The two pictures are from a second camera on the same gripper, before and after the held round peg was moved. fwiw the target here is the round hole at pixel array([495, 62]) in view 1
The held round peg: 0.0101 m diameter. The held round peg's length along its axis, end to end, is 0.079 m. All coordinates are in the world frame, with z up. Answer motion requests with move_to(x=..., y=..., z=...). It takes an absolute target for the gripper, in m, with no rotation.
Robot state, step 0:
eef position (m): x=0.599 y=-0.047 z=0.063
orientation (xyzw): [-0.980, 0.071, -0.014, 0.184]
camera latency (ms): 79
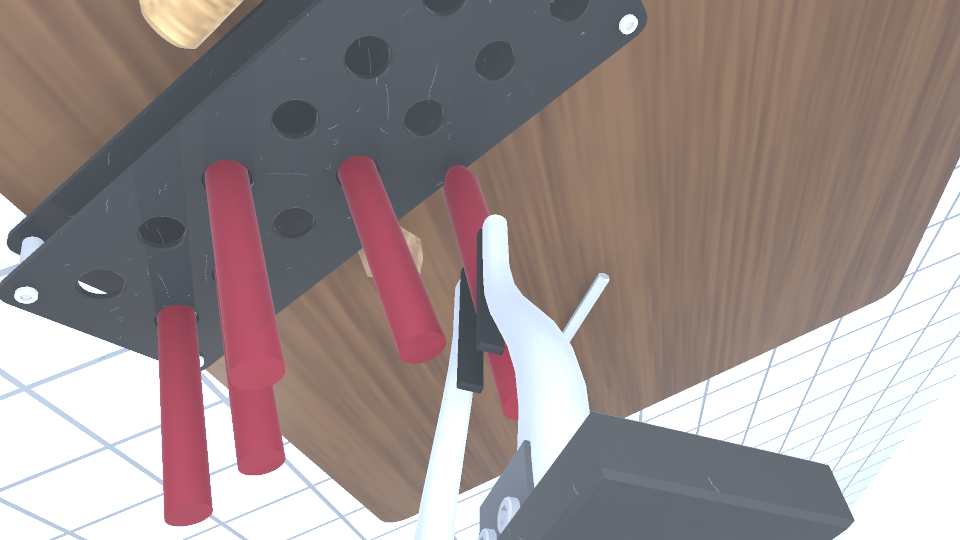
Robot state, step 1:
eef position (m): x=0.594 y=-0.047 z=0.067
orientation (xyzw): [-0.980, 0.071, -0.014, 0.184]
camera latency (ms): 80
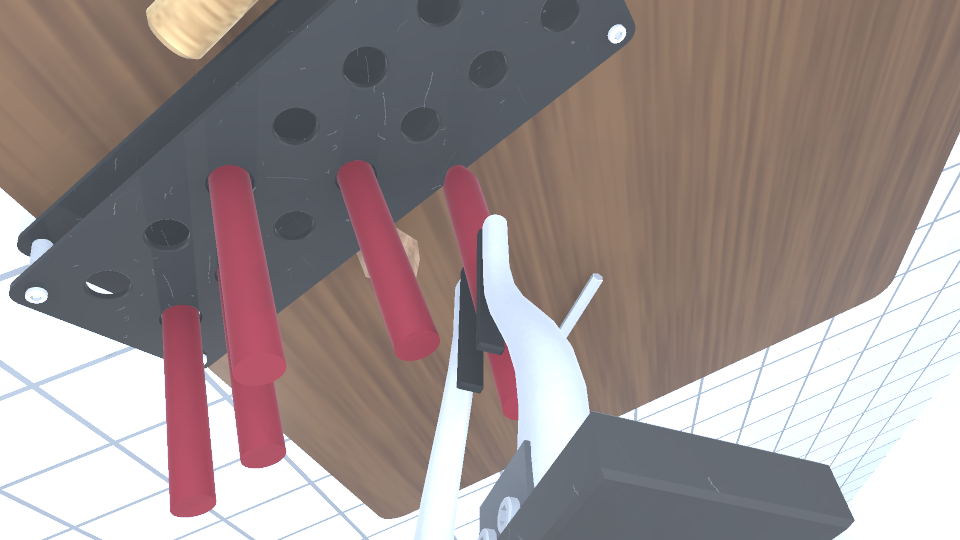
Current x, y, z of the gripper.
x=0.594 y=-0.047 z=0.067
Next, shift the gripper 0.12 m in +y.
move_to(x=0.594, y=0.073, z=0.067)
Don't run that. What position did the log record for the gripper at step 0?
x=0.599 y=-0.047 z=0.063
